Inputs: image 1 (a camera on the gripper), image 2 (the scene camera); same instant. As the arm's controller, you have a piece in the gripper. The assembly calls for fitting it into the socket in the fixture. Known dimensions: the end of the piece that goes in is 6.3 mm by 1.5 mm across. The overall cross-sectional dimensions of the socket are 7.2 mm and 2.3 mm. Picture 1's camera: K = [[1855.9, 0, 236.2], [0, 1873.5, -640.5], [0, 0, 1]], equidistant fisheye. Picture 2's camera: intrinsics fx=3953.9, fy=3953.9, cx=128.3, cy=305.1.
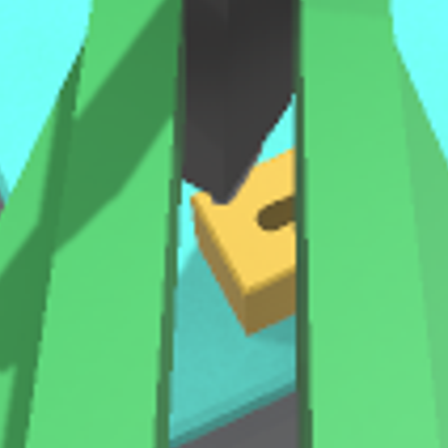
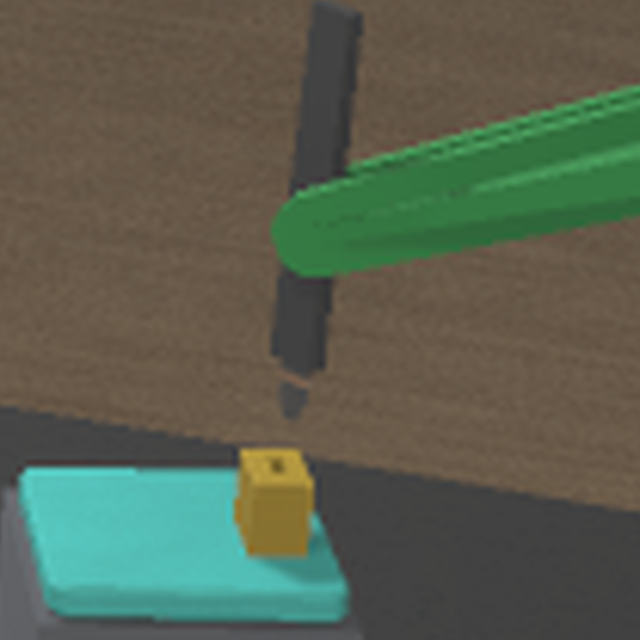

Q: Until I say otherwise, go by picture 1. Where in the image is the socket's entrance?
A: (296, 206)
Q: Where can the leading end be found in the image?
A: (236, 188)
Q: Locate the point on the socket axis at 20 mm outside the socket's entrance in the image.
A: (296, 115)
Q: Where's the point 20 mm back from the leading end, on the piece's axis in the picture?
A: (239, 84)
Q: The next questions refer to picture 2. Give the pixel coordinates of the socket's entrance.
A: (277, 466)
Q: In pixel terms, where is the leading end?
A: (289, 419)
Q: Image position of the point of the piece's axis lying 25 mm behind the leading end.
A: (306, 274)
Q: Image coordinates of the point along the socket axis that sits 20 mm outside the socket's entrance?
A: (290, 354)
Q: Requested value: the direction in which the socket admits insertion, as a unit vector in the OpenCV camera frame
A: [-0.09, 0.93, 0.36]
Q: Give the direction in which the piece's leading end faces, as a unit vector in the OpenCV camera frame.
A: [-0.10, 0.94, 0.32]
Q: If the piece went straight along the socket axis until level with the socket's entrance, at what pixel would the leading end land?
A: (282, 479)
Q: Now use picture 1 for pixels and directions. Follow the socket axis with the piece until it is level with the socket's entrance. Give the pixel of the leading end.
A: (239, 232)
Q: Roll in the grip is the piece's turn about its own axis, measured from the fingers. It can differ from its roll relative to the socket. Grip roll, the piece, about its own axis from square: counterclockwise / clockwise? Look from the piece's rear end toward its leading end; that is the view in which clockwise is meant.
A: clockwise
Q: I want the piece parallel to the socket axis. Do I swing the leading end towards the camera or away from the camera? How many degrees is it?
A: 0.4 degrees away
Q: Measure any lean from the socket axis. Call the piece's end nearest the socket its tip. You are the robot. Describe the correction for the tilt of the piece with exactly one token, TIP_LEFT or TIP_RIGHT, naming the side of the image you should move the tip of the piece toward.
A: TIP_RIGHT
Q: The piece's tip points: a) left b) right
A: a
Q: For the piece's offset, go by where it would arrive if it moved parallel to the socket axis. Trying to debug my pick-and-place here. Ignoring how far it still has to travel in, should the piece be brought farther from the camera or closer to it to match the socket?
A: Farther
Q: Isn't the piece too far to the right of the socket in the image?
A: No
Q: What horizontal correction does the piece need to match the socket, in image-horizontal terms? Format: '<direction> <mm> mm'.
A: right 4.7 mm
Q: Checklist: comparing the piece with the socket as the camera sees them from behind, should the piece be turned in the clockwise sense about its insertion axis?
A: Yes
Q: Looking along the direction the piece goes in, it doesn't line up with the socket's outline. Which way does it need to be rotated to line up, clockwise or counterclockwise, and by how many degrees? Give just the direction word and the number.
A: clockwise 31.8
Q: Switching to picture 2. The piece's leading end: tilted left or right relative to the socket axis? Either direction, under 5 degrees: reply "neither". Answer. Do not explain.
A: neither
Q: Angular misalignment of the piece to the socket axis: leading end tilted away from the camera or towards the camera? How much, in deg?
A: 2.2 degrees towards
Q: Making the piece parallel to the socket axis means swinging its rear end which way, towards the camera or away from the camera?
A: towards
